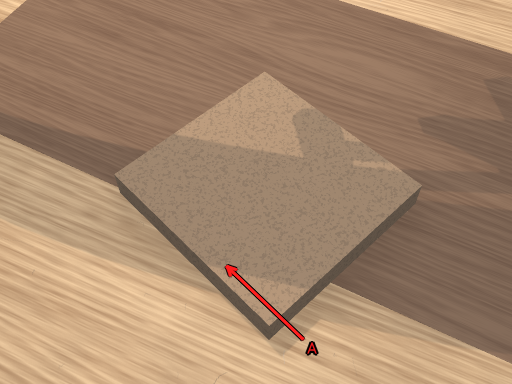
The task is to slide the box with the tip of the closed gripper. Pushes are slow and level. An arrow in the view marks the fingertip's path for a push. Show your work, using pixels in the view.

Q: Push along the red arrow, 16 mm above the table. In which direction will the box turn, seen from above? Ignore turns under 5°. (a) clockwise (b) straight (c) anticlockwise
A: Center of mass: (266, 189)
Path: (302, 338) to (227, 266)
Looking along the push, its line passes 73 mm left of the center of mass.
Pushing on the left turns it clockwise.
Answer: a
